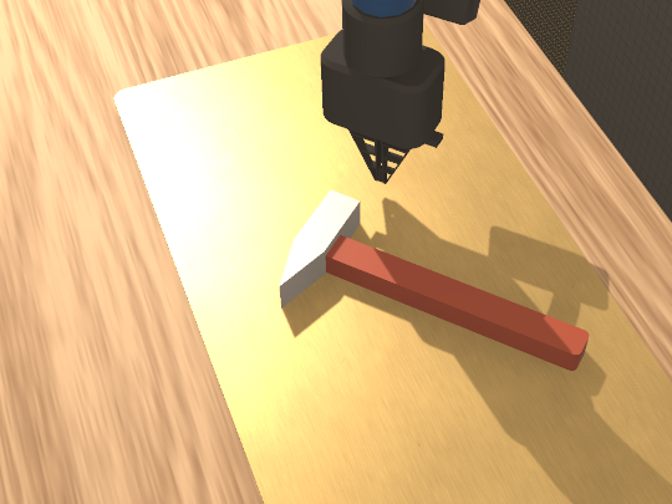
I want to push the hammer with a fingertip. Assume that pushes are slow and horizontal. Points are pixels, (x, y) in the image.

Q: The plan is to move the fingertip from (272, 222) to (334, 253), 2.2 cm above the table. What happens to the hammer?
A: It slides, and turns counterclockwise by about 15° (seen from above).
